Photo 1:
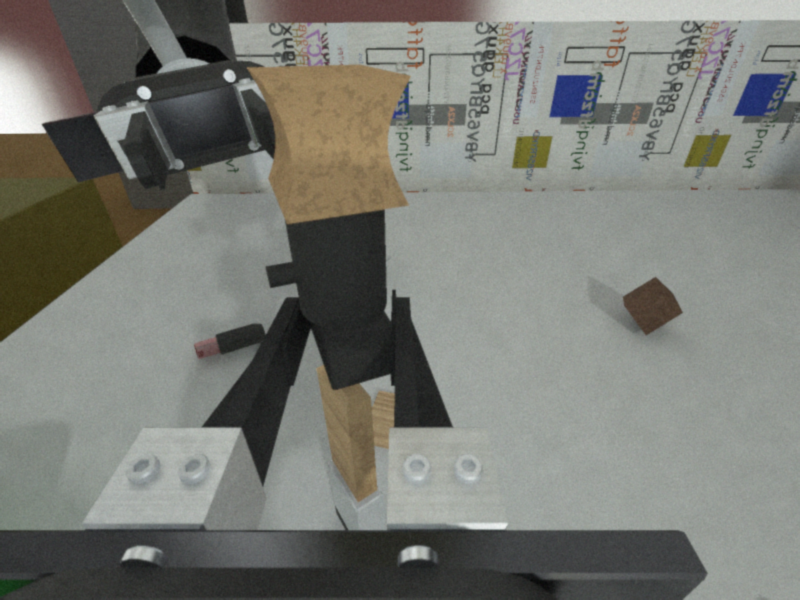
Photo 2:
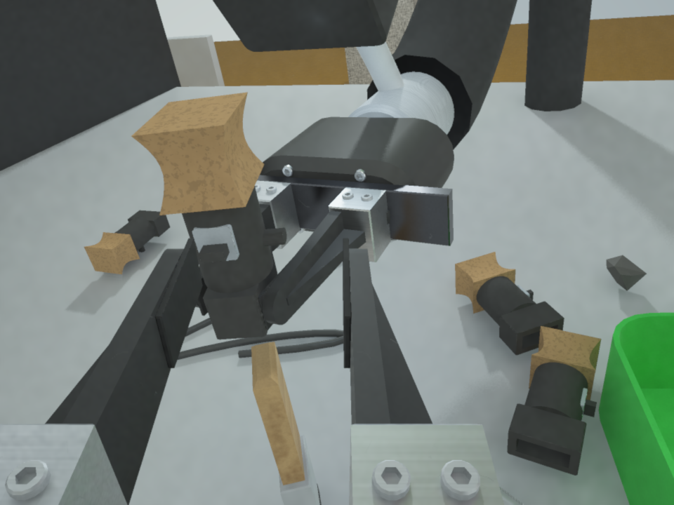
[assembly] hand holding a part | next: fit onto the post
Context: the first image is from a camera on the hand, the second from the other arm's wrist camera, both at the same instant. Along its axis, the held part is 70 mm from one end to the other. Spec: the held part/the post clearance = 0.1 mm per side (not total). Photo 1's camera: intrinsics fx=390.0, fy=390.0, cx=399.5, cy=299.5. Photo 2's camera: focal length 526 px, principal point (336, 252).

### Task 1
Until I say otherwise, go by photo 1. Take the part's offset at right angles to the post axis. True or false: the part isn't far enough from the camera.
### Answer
True

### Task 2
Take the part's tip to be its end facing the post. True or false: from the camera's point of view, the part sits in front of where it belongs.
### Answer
True

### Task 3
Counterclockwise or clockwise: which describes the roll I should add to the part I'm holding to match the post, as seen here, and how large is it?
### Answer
Counterclockwise, 12°.

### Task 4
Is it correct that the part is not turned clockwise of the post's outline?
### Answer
No

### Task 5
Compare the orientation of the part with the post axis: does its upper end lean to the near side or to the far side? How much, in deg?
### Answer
0 deg

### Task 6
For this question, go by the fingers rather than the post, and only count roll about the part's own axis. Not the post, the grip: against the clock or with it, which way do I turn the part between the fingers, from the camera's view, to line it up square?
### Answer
with

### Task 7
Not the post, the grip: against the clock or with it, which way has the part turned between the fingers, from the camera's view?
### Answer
against

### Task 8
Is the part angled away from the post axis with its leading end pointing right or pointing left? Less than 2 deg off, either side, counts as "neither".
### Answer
neither

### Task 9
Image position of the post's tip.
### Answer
(341, 377)

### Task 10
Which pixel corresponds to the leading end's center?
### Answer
(348, 347)

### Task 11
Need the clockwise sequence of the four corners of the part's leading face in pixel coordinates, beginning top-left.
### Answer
(309, 324), (360, 312), (394, 374), (332, 392)

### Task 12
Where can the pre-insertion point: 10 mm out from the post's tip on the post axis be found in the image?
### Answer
(339, 355)

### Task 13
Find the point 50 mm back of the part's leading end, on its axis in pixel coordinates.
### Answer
(331, 175)

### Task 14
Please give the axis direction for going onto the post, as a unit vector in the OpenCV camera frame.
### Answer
[0.01, 0.83, 0.56]

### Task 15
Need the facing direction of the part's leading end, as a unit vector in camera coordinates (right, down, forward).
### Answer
[0.00, 0.82, 0.57]

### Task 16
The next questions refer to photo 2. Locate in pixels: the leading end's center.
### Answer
(250, 309)

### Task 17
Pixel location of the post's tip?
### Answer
(263, 360)

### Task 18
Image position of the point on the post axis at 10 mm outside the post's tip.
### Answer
(256, 339)

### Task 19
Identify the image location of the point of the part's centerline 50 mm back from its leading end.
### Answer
(212, 177)

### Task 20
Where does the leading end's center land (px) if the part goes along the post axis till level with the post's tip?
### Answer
(261, 347)

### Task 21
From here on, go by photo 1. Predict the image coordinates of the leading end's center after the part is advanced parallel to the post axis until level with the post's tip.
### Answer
(352, 390)
